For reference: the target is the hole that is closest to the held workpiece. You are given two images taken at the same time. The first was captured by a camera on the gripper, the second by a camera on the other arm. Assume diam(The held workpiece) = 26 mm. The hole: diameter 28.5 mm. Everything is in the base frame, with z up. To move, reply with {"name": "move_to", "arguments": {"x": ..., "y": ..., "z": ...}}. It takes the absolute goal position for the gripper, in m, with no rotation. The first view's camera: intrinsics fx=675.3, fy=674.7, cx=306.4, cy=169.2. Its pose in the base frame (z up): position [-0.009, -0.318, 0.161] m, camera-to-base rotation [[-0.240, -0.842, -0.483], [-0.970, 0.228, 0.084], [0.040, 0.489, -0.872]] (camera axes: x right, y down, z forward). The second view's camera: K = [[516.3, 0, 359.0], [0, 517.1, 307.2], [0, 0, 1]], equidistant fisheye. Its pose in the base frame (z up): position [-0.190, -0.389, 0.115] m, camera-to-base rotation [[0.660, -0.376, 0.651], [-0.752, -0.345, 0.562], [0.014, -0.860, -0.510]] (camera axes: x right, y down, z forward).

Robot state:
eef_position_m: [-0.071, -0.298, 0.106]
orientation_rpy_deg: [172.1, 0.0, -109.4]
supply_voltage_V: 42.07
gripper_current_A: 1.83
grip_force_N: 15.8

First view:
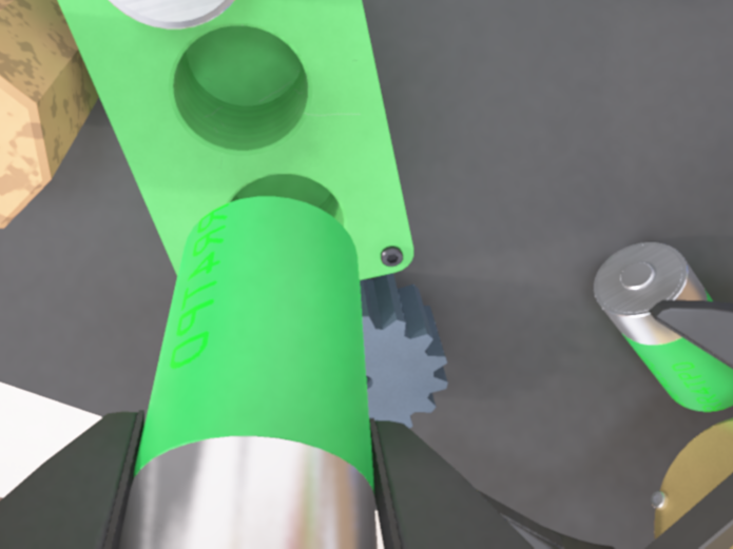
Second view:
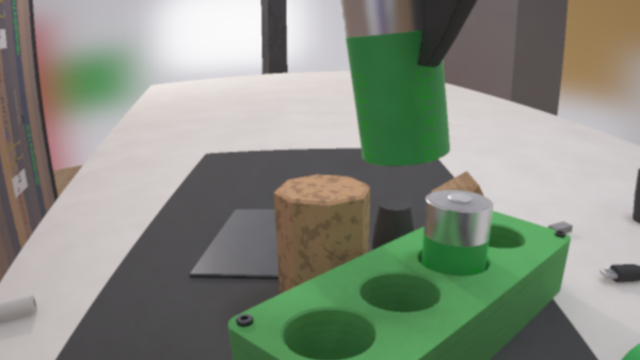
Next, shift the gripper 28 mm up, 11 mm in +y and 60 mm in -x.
{"name": "move_to", "arguments": {"x": -0.131, "y": -0.287, "z": 0.134}}
